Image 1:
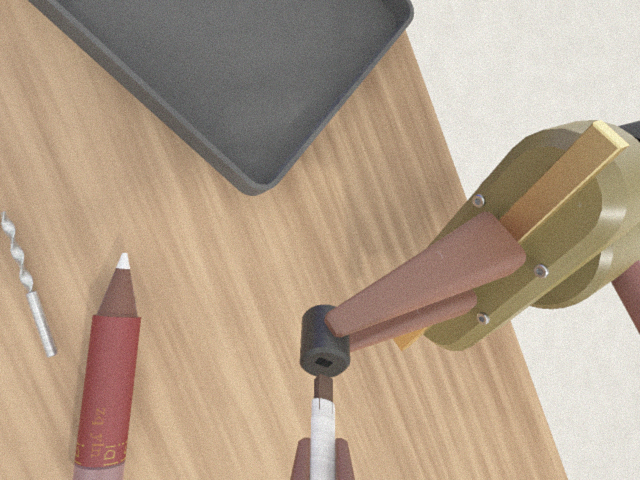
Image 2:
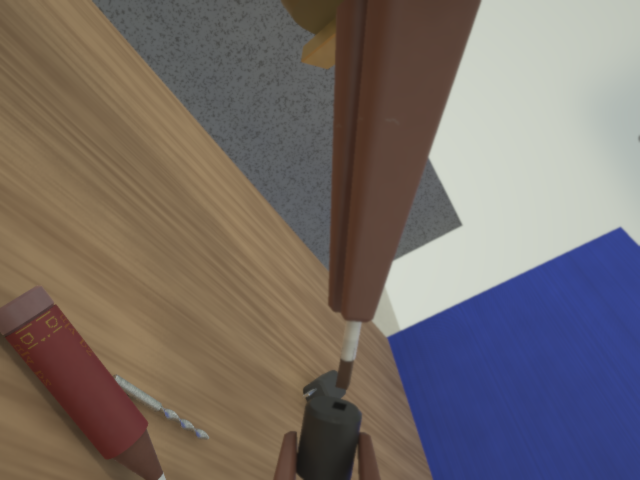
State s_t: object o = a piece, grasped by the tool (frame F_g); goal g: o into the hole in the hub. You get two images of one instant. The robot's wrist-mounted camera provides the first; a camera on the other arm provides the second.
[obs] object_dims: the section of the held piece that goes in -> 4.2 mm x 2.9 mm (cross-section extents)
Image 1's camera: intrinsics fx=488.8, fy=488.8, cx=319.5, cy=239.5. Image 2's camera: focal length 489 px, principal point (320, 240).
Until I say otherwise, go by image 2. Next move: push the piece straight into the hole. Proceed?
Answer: Yes. It's lined up and straight, so guide it straight in.
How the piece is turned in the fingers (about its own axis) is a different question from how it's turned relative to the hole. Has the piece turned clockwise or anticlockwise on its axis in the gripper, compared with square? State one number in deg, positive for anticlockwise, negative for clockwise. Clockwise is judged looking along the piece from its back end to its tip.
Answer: -31
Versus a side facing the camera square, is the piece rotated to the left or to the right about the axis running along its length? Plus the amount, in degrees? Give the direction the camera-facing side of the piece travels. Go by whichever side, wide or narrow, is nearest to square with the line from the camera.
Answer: Left, 6°
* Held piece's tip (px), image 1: (323, 378)
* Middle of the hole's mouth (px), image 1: (323, 362)
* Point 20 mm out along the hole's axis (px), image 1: (323, 432)
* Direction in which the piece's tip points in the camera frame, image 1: [0.01, -0.66, 0.75]
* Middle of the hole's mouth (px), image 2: (339, 406)
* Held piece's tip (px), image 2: (342, 385)
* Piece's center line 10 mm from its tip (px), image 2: (349, 345)
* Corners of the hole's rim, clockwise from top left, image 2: (334, 401), (347, 404), (344, 411), (331, 407)
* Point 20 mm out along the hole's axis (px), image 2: (353, 324)
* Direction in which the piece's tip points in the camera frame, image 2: [-0.16, 0.98, 0.06]
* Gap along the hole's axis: 0.0050 m
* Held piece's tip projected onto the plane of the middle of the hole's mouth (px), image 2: (339, 405)
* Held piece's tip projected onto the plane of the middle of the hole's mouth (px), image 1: (323, 362)
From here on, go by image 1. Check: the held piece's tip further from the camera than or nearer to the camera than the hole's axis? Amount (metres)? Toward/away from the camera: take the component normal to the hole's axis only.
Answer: 0.0000 m
